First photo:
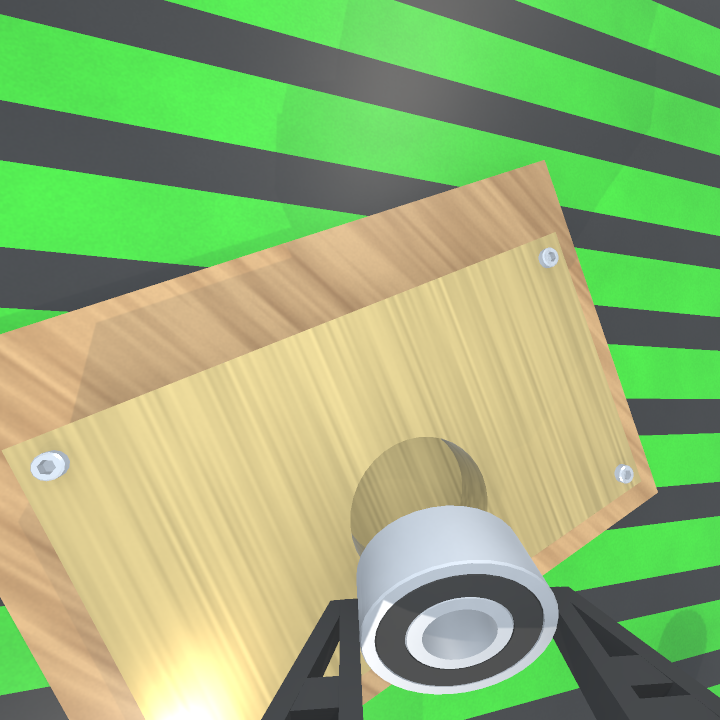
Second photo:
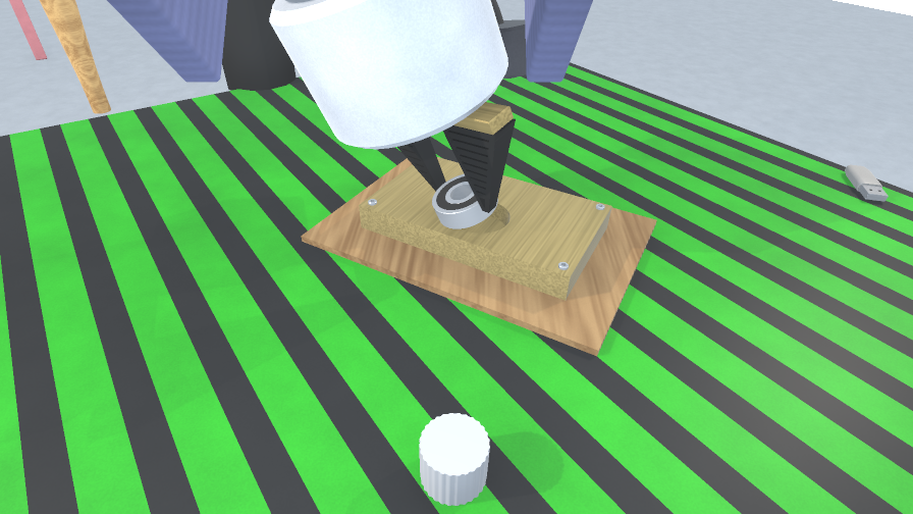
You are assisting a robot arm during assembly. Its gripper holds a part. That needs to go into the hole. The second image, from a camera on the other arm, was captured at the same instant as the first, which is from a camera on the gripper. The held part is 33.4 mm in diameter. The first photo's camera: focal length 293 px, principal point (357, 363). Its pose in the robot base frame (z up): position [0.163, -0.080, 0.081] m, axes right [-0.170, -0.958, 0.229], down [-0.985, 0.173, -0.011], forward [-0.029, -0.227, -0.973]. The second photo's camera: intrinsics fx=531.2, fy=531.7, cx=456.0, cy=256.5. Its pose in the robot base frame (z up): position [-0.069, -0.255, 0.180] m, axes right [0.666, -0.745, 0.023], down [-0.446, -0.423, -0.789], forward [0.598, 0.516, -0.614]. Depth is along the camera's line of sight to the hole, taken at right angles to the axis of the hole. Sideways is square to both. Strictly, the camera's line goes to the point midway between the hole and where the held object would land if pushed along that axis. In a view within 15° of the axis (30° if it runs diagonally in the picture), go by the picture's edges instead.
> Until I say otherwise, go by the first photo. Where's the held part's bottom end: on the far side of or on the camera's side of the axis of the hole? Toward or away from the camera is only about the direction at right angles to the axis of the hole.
far side
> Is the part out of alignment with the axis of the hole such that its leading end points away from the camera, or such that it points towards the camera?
towards
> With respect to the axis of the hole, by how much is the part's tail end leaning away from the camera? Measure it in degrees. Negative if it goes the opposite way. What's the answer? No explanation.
9
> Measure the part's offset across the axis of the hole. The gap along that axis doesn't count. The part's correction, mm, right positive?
5.3 mm
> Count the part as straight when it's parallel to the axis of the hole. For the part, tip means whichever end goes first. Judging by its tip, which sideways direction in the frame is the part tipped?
Right
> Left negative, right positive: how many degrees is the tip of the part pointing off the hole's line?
20°
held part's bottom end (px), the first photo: (439, 571)
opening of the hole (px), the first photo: (422, 511)
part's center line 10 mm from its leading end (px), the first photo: (458, 630)
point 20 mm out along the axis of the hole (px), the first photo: (478, 571)
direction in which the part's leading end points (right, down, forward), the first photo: [-0.05, -0.32, 0.95]
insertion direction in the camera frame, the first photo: [-0.23, 0.01, 0.97]
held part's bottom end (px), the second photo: (468, 207)
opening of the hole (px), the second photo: (479, 215)
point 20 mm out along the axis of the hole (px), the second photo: (481, 183)
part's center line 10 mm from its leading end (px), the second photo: (461, 193)
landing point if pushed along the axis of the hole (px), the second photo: (467, 220)
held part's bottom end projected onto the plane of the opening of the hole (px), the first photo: (421, 547)
